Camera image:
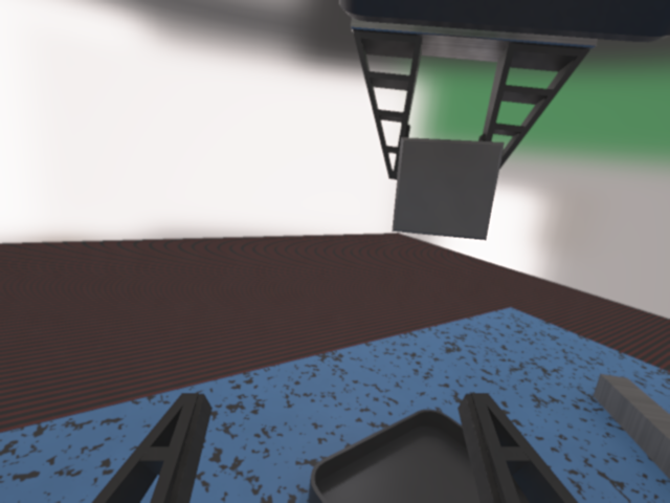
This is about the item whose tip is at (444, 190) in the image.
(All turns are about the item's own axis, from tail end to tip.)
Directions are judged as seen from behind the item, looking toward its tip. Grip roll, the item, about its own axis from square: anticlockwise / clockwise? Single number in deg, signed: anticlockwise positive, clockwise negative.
-4
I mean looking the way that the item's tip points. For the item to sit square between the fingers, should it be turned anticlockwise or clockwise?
anticlockwise
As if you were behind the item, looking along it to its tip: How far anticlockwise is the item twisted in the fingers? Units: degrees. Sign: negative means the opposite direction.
-4
